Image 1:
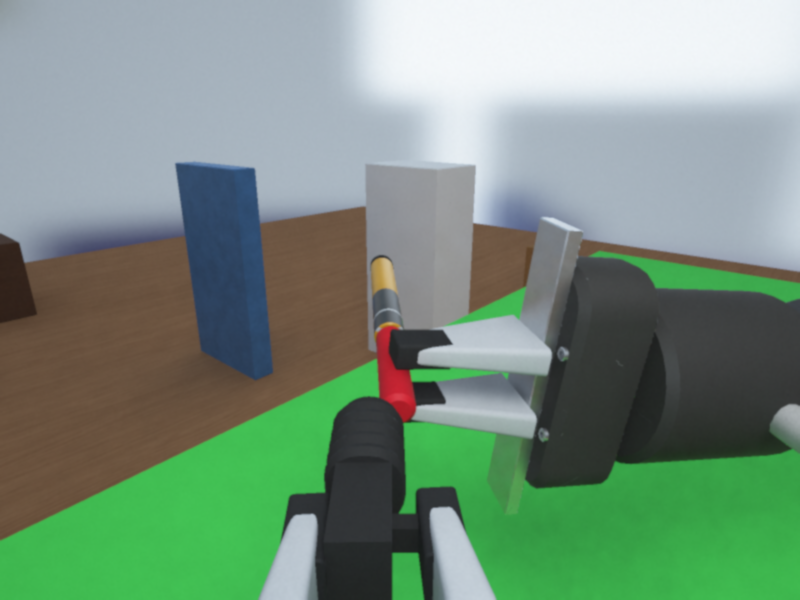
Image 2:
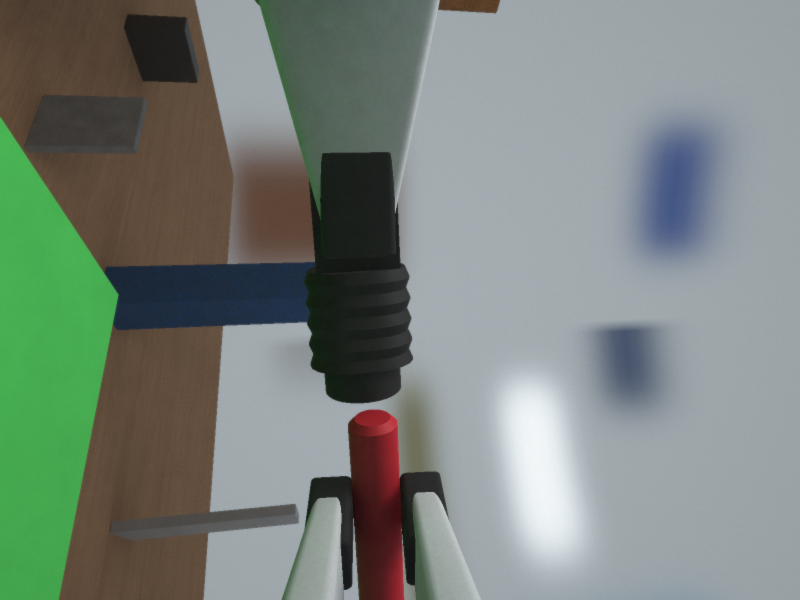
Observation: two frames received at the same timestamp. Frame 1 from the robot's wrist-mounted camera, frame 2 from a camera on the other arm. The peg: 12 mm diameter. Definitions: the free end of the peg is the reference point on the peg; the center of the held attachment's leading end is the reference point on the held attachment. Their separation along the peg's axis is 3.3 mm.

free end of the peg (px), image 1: [398, 411]
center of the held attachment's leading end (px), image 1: [369, 421]
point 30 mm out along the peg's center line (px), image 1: [405, 475]
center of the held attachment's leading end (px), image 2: [363, 389]
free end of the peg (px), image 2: [372, 417]
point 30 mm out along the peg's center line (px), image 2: [366, 296]
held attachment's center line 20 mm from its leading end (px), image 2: [359, 313]
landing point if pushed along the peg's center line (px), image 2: [364, 401]
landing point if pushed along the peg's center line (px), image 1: [369, 415]
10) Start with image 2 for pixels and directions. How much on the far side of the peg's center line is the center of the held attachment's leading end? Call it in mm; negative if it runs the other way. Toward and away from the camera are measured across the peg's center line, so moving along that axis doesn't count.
9.3
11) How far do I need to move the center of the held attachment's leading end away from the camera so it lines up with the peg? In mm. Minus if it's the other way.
-9.3
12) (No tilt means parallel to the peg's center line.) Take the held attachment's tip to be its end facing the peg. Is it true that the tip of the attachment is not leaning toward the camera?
No
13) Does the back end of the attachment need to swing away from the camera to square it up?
No
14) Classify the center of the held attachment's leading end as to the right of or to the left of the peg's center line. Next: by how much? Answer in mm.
1.8 mm left
